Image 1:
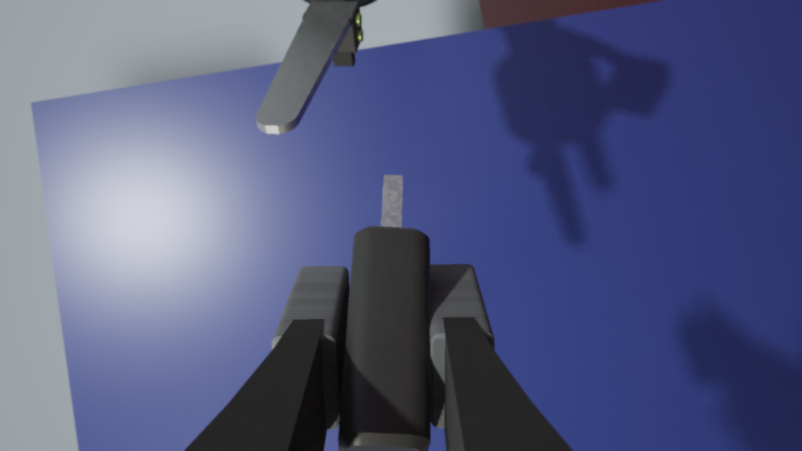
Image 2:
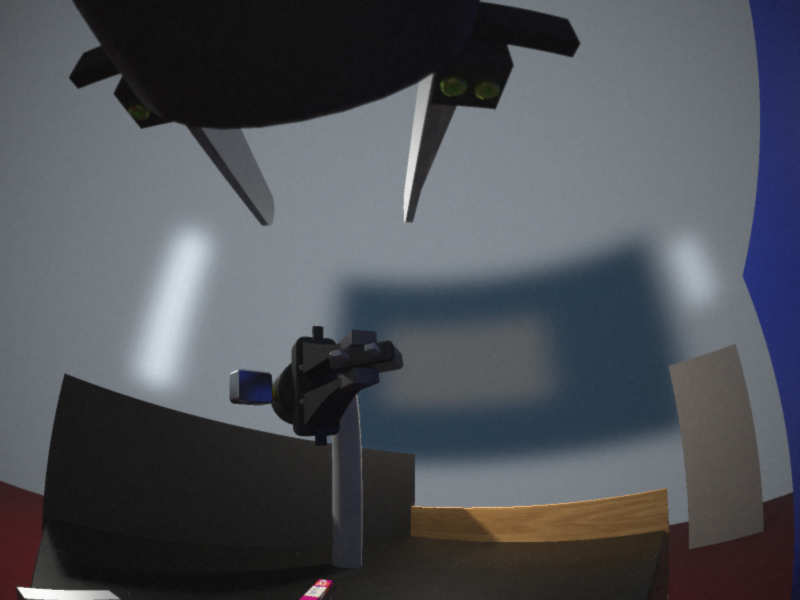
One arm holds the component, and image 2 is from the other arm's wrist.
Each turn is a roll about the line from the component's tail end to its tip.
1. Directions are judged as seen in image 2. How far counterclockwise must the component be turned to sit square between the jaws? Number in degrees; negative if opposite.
-4

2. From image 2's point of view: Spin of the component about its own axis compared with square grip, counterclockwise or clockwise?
Counterclockwise

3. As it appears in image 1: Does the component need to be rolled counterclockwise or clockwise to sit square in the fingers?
Counterclockwise
